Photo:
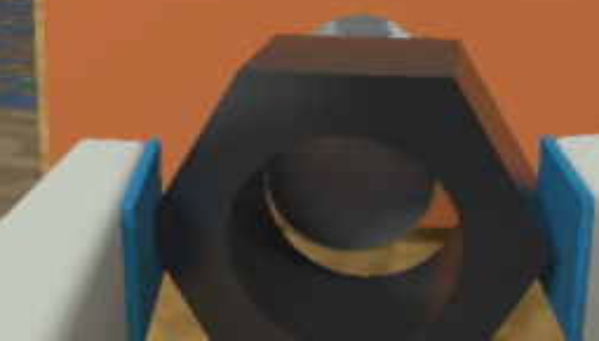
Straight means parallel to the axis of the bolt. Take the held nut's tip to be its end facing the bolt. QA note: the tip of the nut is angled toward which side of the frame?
Right
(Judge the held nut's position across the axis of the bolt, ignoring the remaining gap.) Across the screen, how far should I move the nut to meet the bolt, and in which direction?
2 mm to the left
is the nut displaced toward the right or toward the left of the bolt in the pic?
toward the right
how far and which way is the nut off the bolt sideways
2 mm right
